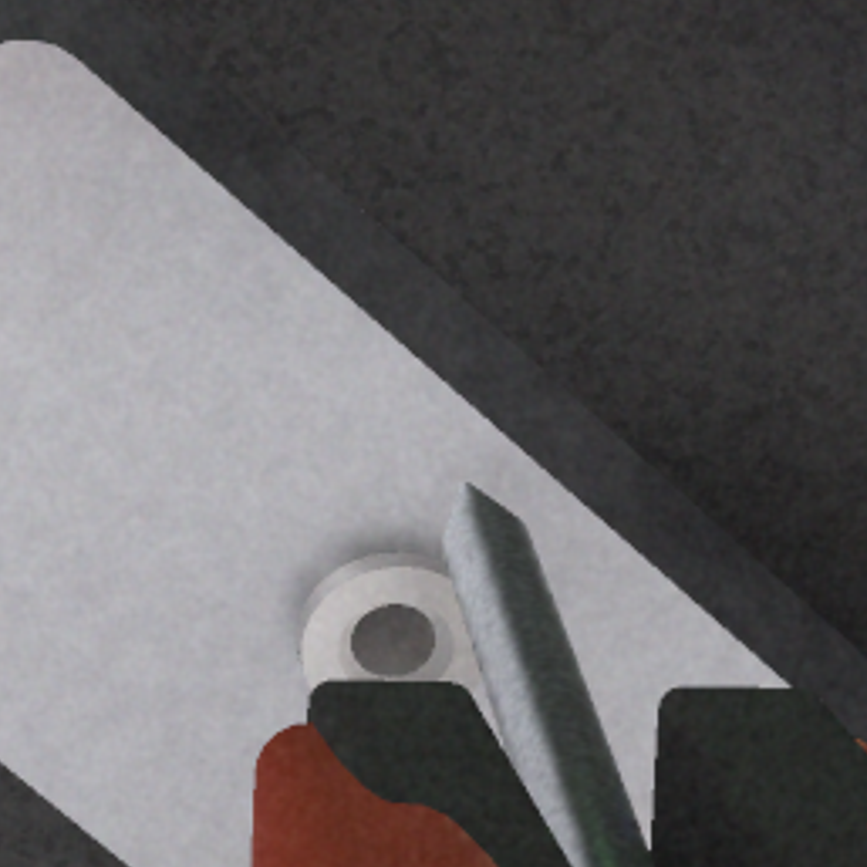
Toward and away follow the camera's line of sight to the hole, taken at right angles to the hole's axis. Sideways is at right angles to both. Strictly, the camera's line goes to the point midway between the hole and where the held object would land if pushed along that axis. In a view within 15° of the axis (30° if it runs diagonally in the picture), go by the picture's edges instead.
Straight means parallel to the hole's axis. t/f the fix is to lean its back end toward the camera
false

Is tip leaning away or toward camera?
away

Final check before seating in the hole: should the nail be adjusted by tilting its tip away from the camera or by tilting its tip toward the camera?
It should be adjusted by tilting its tip 5° toward the camera.

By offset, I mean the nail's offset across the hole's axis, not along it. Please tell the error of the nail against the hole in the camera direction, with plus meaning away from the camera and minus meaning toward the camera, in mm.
-13.9 mm

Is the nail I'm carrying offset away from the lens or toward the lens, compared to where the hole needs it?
It's offset toward the lens.

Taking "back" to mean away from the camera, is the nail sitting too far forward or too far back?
too far forward

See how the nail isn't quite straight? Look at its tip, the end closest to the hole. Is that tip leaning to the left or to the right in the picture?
Right

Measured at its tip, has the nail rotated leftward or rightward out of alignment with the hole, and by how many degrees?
Rightward, 2°

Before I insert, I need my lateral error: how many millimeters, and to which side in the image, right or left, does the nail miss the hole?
6.1 mm, right

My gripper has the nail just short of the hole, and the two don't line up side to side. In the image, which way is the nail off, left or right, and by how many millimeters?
Right, 6.1 mm
